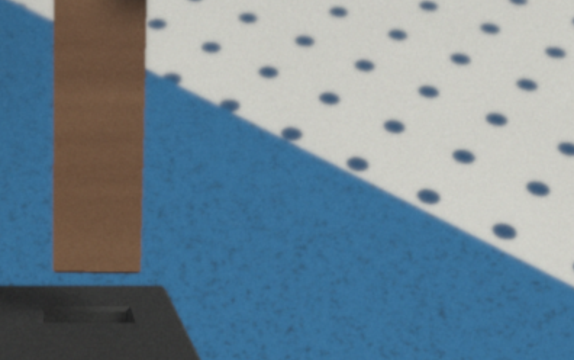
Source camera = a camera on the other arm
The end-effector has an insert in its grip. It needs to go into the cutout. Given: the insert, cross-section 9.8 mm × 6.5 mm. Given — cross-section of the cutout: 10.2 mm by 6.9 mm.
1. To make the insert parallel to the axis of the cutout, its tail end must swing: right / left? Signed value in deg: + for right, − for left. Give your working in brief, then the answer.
Tip at [96, 267]
20 mm back along its center line: [98, 90]
If it were straight, that would be at [98, 90]
The difference has a component of 0.0 px right
At about 9.05 px/mm, that's 0.0 / 9.05 = 0.0 mm
Its tail end leans asin(0.0 / 20) = 0° that way
Answer: 0
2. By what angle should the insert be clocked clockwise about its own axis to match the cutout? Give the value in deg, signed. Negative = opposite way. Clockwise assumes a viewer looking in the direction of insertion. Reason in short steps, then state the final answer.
Across its tip, its midline runs from [53, 267] to [139, 268]
Matched to the cutout, that would run from [53, 267] to [138, 267]
So it's rolled about 2° clockwise
Answer: -2
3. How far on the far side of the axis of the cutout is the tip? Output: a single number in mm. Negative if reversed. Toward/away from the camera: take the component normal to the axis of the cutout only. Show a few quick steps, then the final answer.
Tip at [96, 267], cutout at [85, 314]
Gap along the axis ≈ 6.5 mm
Pushed straight in, it lands at [95, 322]
Its miss has a component of 7.9 px to the near side
Scale that way ≈ 2.2 px/mm
Offset = 7.9 / 2.2 = 3.6 mm
Answer: -3.6
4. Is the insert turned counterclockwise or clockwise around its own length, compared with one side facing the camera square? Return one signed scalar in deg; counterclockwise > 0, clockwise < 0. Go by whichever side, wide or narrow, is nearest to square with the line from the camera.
1
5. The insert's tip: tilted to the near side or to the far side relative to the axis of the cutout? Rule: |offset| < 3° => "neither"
neither
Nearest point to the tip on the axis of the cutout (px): [86, 261]
